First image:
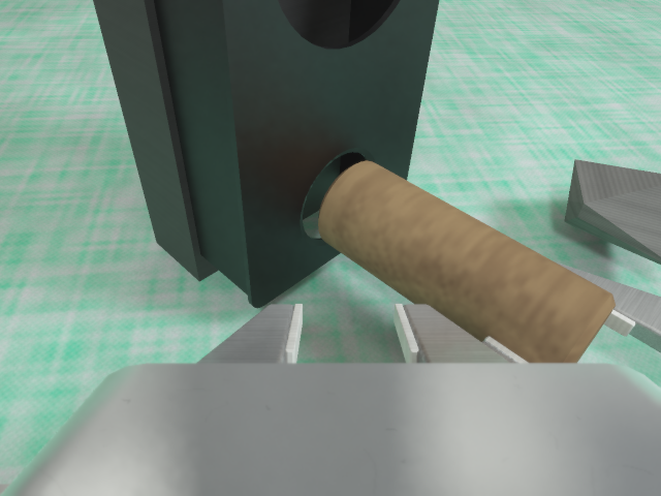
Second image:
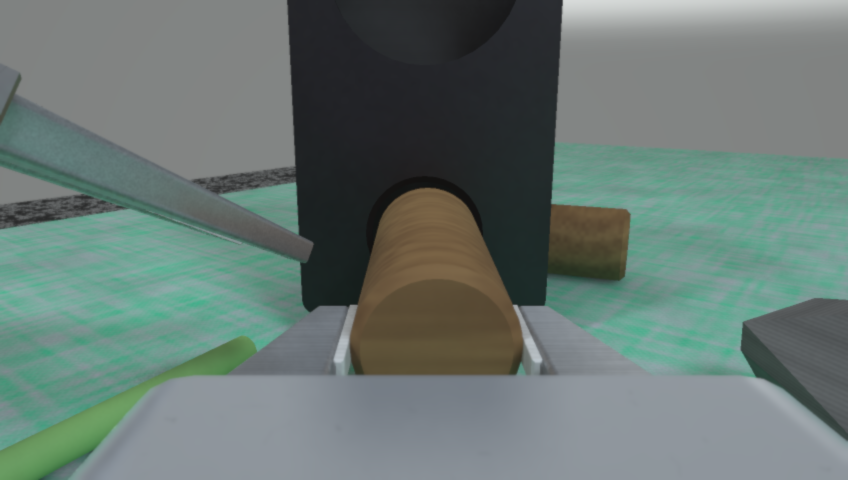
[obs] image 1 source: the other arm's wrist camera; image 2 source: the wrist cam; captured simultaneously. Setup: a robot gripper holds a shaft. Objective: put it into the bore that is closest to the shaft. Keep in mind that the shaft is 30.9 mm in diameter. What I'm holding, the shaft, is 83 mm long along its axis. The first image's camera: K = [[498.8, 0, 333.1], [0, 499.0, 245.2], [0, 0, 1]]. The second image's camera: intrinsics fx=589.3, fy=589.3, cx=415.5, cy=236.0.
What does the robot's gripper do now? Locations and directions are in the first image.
It's lined up and straight, so guide it straight in.
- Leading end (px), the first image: (346, 200)
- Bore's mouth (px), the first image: (340, 198)
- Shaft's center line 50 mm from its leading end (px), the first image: (473, 279)
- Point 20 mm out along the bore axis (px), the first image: (385, 227)
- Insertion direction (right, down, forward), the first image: [-0.72, -0.50, 0.49]
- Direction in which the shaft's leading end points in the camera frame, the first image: [-0.72, -0.50, 0.49]
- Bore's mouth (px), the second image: (424, 234)
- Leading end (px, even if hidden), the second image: (427, 236)
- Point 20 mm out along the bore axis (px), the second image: (425, 251)
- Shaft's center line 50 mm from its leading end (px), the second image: (431, 289)
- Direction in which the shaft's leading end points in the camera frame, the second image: [0.00, -0.24, 0.97]
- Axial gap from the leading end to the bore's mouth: 2 mm
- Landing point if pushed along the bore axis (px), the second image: (427, 234)
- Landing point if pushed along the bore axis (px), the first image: (341, 197)
